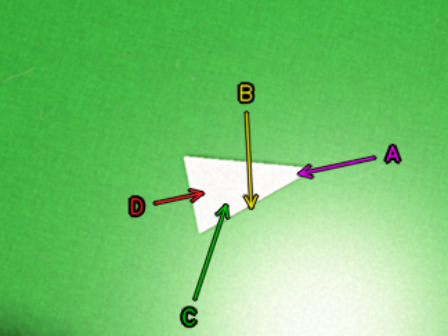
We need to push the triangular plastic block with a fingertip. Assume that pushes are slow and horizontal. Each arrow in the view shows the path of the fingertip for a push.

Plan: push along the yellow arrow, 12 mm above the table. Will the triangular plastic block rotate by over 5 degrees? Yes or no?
Yes
